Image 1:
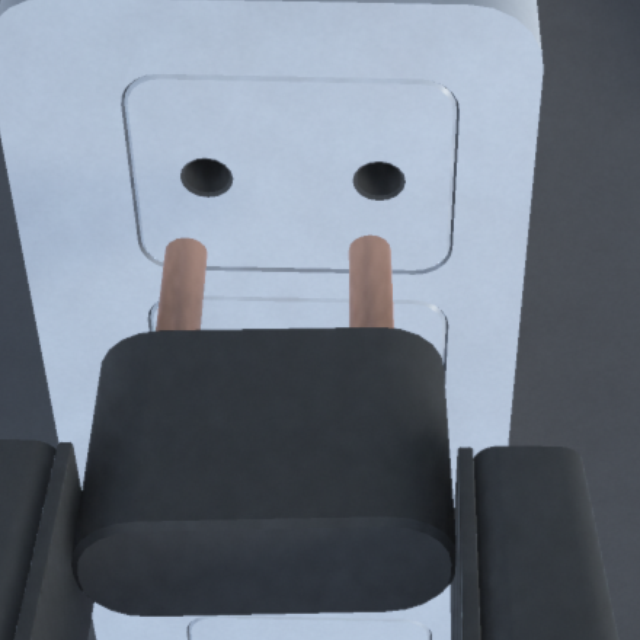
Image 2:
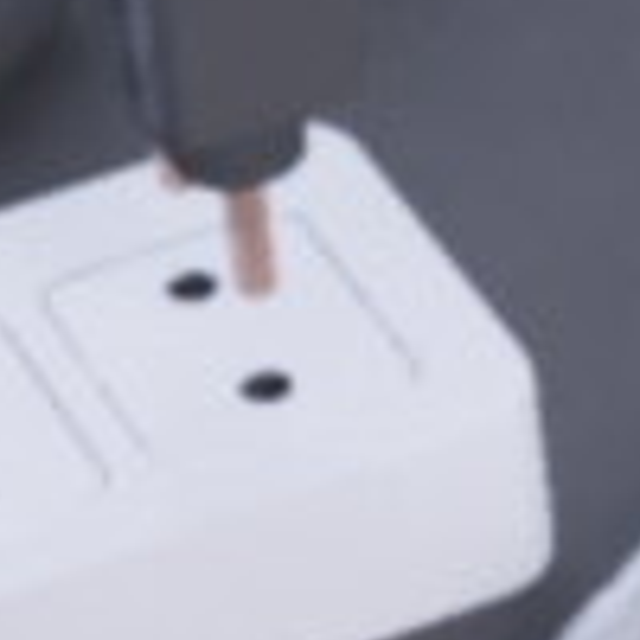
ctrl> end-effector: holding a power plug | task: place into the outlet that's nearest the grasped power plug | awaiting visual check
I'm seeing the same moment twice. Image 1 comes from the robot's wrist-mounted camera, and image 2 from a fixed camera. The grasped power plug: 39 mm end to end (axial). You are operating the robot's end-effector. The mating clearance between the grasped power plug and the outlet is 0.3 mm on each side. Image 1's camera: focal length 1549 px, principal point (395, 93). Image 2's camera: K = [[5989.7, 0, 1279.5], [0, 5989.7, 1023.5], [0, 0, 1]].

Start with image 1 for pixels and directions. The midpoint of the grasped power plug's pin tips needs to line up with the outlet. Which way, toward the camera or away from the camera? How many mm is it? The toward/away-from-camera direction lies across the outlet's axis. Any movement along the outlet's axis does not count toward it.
Away, 0.8 mm
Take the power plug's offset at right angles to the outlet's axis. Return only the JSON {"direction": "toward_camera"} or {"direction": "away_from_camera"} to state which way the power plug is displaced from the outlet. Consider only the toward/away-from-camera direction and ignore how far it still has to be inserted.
{"direction": "toward_camera"}
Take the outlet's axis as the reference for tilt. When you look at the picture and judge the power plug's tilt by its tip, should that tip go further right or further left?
The tip should go further right.
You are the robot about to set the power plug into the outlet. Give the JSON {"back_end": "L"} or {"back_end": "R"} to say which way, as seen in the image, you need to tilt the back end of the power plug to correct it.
{"back_end": "L"}
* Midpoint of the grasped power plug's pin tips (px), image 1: (278, 248)
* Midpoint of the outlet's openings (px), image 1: (292, 179)
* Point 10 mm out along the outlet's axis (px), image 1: (286, 243)
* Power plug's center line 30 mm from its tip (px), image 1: (268, 486)
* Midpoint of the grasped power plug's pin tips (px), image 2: (218, 235)
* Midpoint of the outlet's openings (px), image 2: (228, 336)
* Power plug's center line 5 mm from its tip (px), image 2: (212, 196)
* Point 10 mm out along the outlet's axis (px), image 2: (215, 256)
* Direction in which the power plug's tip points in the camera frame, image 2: [-0.01, 0.69, 0.72]
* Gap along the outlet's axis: 11.7 mm
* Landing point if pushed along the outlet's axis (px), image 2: (234, 329)
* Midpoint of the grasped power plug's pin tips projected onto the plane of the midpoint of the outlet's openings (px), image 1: (285, 173)
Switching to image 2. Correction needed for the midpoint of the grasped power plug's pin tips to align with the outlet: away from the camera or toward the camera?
Toward
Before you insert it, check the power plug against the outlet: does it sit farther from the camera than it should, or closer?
Farther
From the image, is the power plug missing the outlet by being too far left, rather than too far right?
No
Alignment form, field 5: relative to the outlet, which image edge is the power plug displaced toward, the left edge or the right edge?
Right edge
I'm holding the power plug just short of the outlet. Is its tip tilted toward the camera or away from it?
Away from the camera.
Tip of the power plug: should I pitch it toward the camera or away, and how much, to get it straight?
Toward, 2.4°
